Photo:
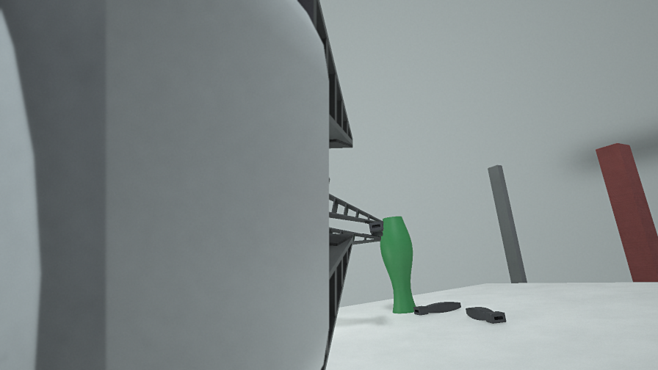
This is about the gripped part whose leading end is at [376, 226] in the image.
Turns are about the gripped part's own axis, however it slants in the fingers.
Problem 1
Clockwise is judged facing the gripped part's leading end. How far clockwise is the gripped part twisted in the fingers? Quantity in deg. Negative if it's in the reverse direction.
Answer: -19
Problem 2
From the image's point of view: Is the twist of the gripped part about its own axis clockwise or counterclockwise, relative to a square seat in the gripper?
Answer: counterclockwise
